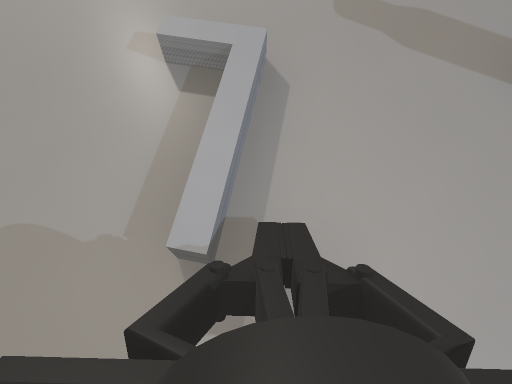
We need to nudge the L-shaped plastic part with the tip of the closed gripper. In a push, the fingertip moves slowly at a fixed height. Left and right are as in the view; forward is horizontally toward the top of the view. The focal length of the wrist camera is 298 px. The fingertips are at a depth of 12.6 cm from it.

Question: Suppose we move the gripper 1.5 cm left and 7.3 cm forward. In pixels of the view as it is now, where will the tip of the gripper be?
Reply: (247, 102)

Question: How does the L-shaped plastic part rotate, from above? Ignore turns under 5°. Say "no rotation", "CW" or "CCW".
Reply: no rotation
